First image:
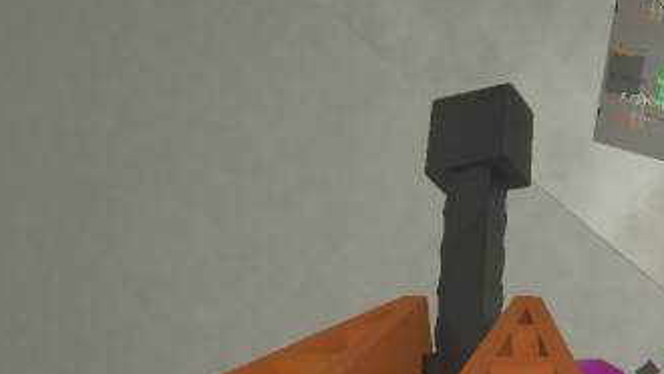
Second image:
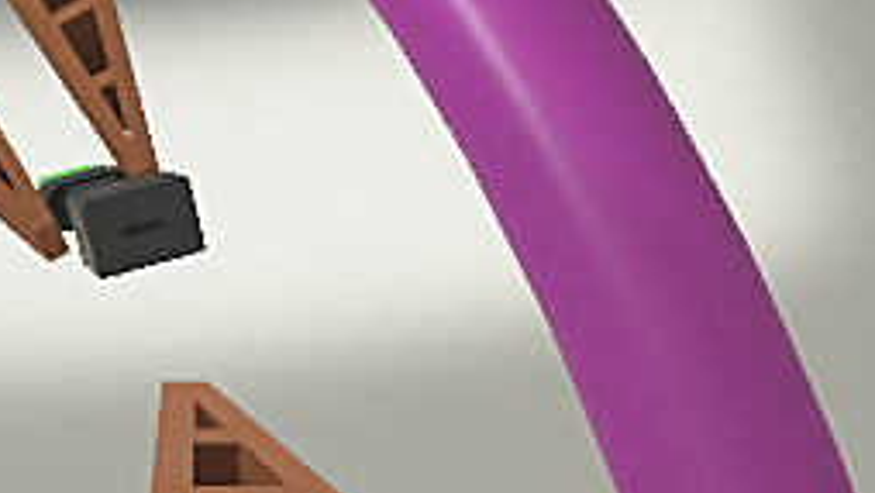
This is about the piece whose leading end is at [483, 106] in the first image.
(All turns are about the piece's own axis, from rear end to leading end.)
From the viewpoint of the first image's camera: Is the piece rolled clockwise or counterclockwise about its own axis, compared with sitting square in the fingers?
Counterclockwise
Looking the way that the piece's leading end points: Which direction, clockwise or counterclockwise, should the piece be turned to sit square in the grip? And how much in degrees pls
15.1 deg clockwise
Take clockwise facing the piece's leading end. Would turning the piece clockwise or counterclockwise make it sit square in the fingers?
Counterclockwise
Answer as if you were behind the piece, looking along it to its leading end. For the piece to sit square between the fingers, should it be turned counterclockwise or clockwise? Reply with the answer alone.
Clockwise
